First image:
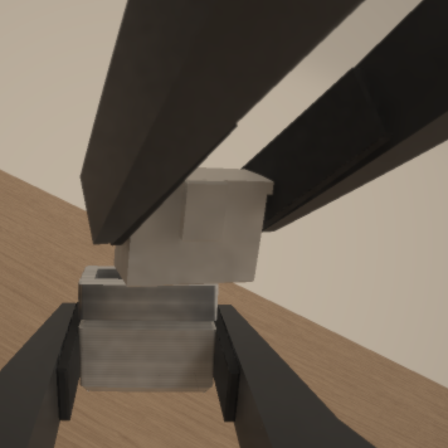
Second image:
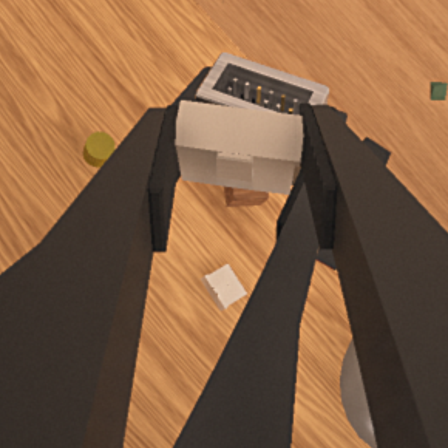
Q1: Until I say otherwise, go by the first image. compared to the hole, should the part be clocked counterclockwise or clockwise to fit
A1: clockwise
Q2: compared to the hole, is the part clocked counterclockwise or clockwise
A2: counterclockwise
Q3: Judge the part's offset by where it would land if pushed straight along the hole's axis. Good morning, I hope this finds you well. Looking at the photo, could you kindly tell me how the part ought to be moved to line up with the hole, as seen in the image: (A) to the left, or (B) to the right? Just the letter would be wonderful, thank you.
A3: A
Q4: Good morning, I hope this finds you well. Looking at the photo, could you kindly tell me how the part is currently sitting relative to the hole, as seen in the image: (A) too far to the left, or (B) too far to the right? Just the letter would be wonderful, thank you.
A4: B
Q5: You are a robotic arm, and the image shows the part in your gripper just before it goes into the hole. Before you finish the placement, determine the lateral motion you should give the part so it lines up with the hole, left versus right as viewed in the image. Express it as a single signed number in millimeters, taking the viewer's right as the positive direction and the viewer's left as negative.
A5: -6 mm
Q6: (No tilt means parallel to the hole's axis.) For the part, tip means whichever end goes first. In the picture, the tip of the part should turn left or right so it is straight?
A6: right
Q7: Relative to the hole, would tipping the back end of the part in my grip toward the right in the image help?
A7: No
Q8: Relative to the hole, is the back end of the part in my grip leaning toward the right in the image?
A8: Yes
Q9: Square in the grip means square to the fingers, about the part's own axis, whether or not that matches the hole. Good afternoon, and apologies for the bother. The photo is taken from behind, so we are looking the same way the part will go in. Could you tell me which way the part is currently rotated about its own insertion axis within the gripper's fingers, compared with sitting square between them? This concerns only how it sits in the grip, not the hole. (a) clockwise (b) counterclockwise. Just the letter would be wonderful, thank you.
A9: a
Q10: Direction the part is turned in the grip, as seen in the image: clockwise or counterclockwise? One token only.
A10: clockwise
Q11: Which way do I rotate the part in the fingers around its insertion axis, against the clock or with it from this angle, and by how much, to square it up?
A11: Against the clock, 10°
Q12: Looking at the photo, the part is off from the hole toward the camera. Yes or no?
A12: Yes
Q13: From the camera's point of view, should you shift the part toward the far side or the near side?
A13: The far side
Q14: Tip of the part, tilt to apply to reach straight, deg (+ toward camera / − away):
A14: 8°
